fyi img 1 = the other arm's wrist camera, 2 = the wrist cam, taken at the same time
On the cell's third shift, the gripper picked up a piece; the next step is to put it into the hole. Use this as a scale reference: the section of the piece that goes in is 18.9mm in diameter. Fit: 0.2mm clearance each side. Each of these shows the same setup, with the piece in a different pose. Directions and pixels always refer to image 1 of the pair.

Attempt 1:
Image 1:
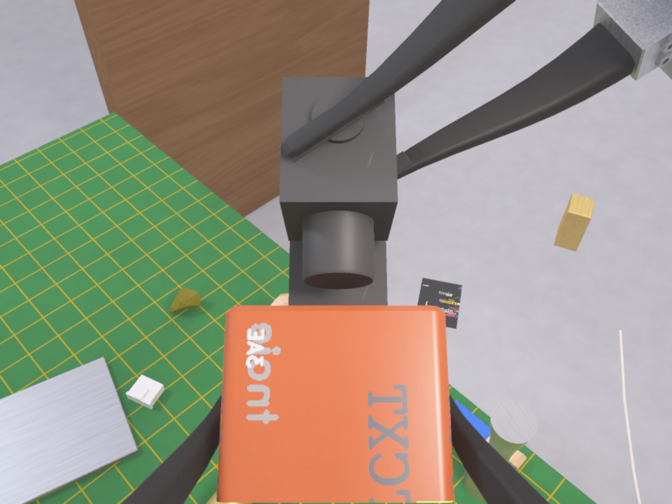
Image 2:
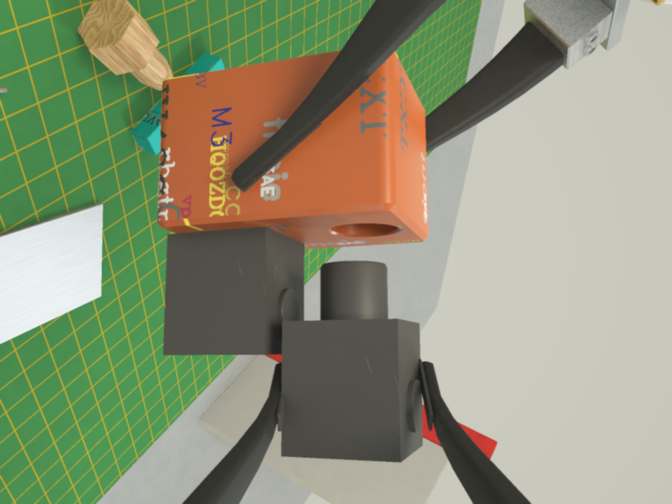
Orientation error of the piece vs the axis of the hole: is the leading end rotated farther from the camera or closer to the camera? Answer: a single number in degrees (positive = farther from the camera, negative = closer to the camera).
0

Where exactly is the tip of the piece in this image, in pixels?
(338, 281)

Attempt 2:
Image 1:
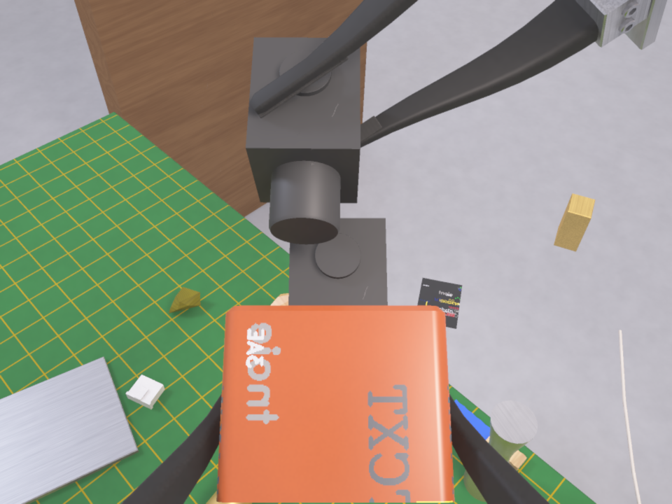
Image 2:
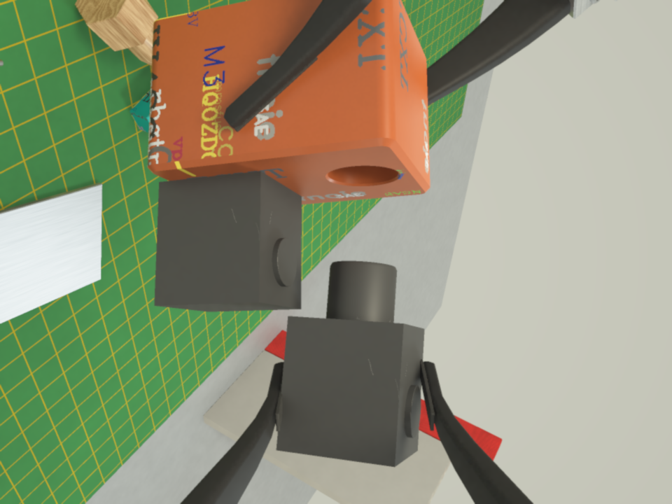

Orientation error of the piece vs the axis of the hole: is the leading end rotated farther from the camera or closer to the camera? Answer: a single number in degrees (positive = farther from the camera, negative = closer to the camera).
-5

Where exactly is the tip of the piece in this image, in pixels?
(304, 231)

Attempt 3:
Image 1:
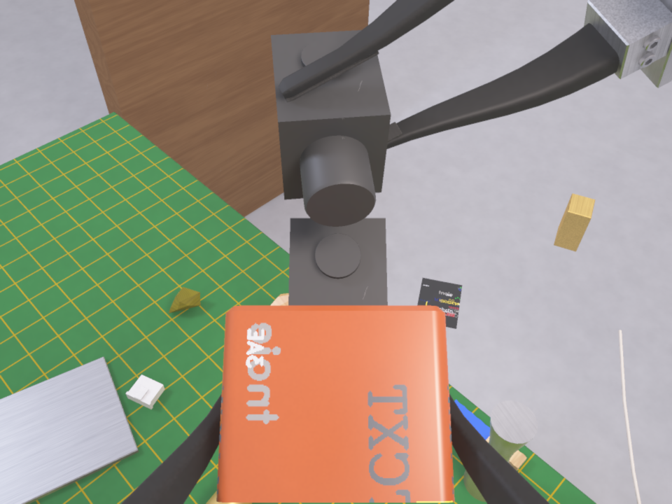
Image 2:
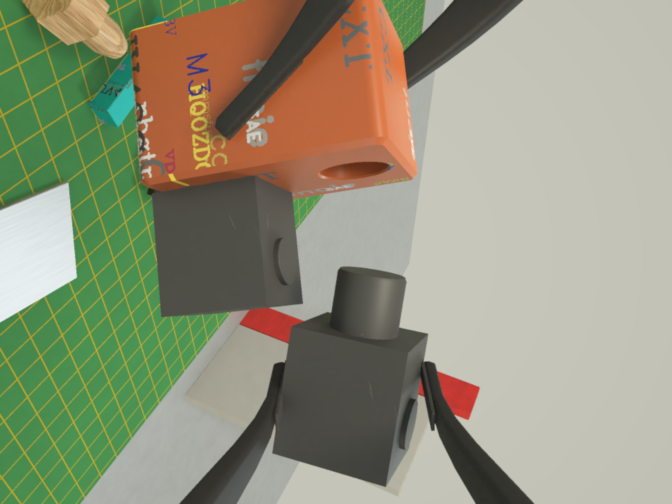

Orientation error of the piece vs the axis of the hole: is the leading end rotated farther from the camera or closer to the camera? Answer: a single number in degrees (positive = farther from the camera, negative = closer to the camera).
-17

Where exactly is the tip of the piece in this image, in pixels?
(340, 206)
